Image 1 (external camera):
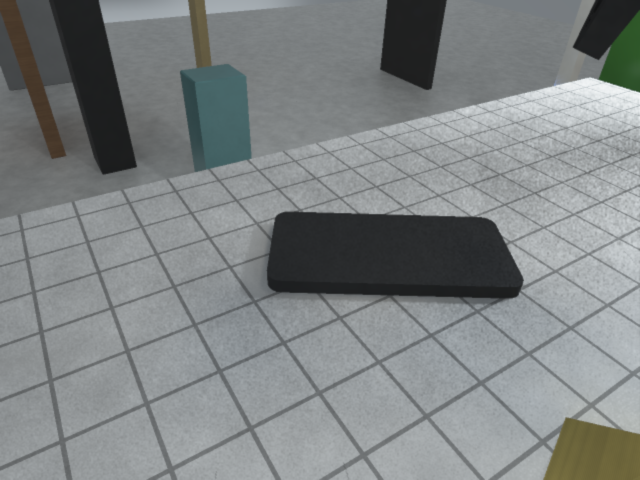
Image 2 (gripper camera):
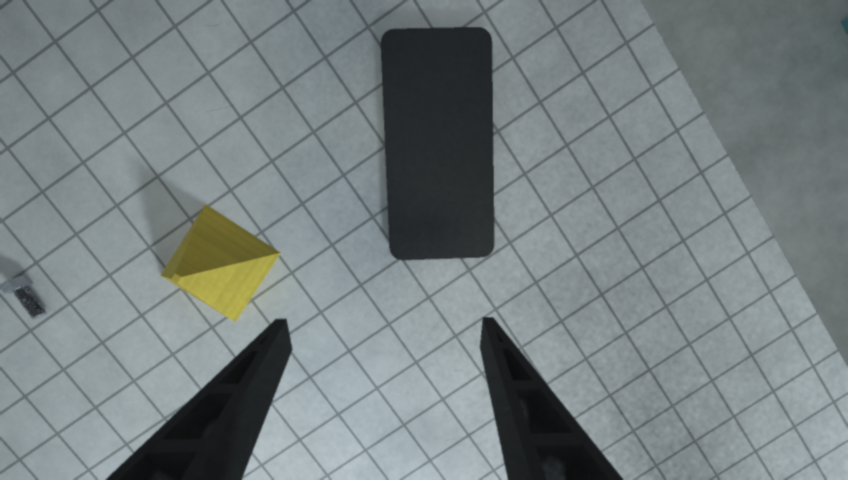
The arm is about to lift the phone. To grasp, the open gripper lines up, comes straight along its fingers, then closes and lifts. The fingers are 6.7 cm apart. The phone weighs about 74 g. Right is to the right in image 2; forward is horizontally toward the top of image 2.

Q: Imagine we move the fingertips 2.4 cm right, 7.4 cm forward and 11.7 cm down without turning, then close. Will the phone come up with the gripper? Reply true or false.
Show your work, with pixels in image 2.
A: Open fingertips: (384, 160) and (486, 160)
Their height above the table: 0.7 cm
Way in: a finger hits the phone at (490, 172).
Answer: false

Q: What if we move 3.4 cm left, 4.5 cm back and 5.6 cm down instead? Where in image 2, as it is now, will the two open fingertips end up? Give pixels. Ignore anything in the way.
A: (263, 380) and (393, 378)

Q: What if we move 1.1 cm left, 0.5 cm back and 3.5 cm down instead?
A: (293, 317) and (442, 315)
